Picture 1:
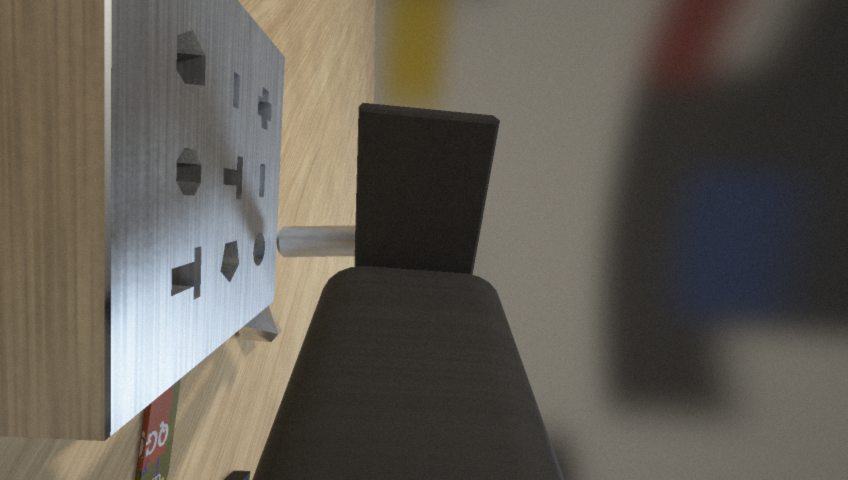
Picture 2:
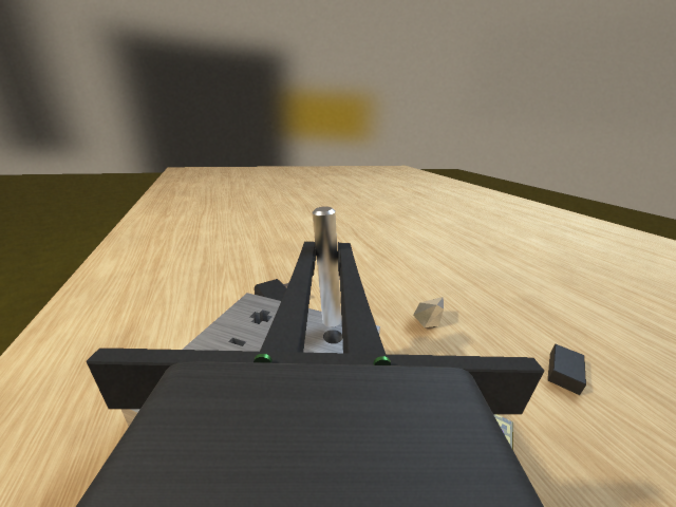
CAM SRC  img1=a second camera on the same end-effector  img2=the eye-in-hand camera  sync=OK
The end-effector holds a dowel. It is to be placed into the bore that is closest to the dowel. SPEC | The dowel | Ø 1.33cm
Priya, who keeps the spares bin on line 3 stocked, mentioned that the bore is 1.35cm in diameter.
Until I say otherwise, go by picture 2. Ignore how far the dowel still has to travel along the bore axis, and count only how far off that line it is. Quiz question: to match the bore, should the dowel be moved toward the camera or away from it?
Toward it
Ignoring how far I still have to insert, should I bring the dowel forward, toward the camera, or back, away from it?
I should bring it forward.
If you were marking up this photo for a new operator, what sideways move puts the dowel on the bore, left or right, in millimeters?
Right, 1 mm
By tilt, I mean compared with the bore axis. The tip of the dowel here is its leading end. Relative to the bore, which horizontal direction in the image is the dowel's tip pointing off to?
Right
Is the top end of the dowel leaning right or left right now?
Left
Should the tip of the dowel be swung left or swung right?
It should be swung left.
